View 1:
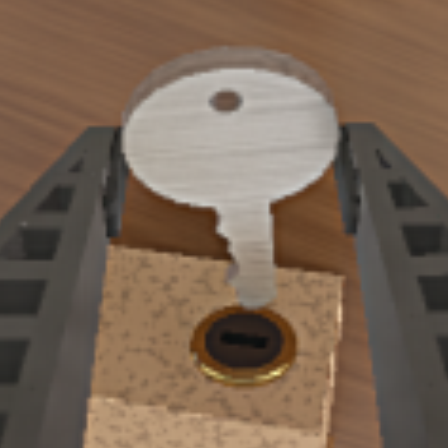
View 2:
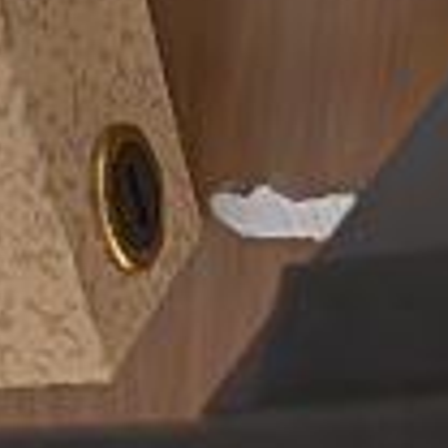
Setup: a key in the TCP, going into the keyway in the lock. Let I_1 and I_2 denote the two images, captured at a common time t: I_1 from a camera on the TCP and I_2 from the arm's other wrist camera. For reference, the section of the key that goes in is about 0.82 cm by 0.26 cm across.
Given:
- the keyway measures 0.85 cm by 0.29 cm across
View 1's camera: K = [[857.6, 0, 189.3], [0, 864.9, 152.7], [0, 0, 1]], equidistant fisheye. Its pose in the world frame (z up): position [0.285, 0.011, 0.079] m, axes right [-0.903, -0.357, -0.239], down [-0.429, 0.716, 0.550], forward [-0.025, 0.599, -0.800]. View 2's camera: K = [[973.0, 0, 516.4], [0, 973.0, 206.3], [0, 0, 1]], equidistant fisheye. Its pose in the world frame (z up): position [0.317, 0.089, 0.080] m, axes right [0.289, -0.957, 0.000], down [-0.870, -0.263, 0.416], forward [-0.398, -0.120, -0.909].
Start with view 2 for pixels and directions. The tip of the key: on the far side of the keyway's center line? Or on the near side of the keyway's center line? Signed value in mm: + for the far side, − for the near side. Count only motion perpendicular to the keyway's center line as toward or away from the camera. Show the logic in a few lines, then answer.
View 2: tip at (217, 201), keyway at (136, 196)
View 1: tip at (252, 300), keyway at (244, 340)
Let g be the gap along the axis, d the offset away from view 2's camera, and s the offset downward in view 2
s ≈ 1.9 mm
In view 2 it looks 9.8 mm out along the axis: 0.91 g + 0.42 d = 9.8
In view 1 it looks 1.4 mm across the axis (right is positive): 0.54 d + 0.84 s = 1.4
Solving: g = 10.9 mm, d = -0.4 mm
Answer: -0.4

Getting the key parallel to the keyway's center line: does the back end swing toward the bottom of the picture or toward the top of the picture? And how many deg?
up, 6°

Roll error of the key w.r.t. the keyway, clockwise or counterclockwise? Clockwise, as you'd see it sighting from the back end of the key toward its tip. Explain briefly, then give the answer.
Across its tip, its midline runs from (213, 194) to (221, 209)
Matched to the keyway, that would run from (215, 192) to (220, 211)
So it's rolled about 14° counterclockwise
Answer: counterclockwise

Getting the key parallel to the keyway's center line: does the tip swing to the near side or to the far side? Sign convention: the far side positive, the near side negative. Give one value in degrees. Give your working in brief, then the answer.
If it were straight, the key would be seen about 70° from end-on
It's seen about 53° from end-on
Its back end leans 70 - 53 = 17° to the near side, so its tip points to the far side
Answer: -17
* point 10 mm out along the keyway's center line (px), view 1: (244, 299)
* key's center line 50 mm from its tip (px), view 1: (226, 102)
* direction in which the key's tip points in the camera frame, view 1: [0.12, 0.61, 0.78]
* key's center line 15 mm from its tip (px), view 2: (321, 203)
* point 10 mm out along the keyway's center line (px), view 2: (209, 187)
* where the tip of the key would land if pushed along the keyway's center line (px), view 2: (137, 211)
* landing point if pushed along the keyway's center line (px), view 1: (251, 345)

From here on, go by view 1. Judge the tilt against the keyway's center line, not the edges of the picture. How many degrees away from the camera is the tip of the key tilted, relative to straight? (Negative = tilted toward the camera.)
18°

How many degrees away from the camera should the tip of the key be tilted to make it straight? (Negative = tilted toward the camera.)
-18°
